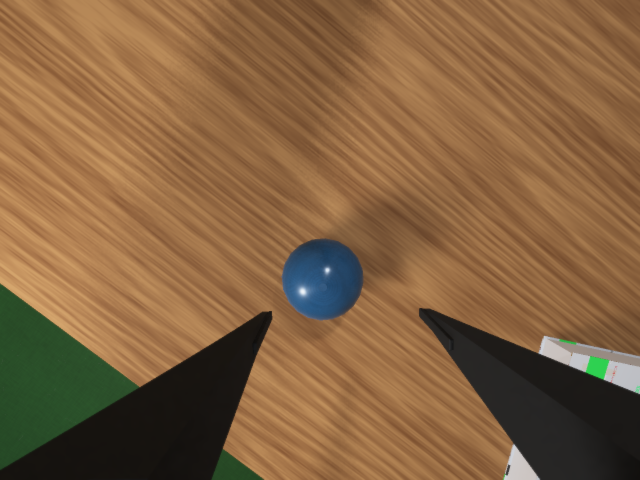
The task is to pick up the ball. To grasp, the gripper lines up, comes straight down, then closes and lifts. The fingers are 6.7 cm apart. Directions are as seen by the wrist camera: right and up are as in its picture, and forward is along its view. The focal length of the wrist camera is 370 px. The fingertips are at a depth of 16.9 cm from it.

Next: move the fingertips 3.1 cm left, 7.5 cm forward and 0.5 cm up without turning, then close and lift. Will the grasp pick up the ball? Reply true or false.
false
